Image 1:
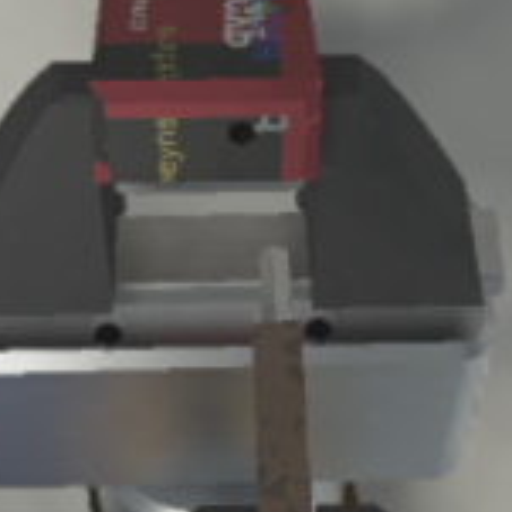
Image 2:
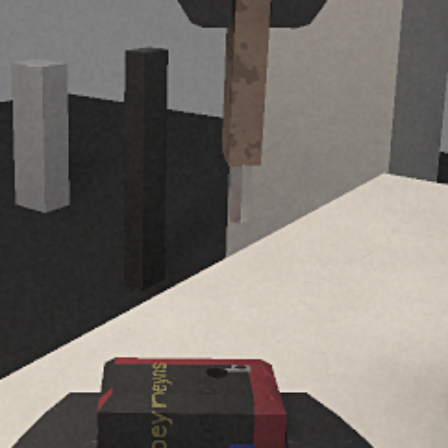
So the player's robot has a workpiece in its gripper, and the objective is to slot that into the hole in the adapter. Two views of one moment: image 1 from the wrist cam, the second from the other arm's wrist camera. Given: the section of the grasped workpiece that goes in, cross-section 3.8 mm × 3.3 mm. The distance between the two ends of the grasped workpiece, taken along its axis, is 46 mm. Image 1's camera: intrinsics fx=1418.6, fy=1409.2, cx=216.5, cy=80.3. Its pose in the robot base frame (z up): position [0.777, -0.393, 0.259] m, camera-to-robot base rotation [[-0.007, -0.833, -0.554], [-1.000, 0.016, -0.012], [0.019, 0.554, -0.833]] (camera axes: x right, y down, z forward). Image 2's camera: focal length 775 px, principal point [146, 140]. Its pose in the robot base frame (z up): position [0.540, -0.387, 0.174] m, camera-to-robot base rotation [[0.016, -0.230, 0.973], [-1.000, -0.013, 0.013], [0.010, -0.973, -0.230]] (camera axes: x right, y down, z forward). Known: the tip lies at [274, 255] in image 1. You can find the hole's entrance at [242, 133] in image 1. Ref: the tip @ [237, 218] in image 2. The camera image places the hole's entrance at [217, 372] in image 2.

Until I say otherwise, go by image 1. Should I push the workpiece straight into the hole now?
No. Swing the workpiece's rear end 13.1° toward the camera, pivoting on its tip. Roll it 6.0° clockwise, as seen from its rear end. Move the workpiece 3.1 mm left and 1.3 mm away from the camera. Then slide it straight in.
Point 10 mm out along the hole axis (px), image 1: [244, 176]
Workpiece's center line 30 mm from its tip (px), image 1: [284, 483]
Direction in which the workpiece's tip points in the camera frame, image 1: [-0.01, -0.71, 0.71]
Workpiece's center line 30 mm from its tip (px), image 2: [246, 52]
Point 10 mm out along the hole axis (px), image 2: [218, 320]
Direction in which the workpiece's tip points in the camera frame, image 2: [0.01, 0.91, 0.42]
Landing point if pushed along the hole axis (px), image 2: [233, 368]
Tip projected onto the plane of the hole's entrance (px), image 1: [264, 124]
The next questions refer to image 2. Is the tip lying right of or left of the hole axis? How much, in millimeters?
Right, 2.8 mm
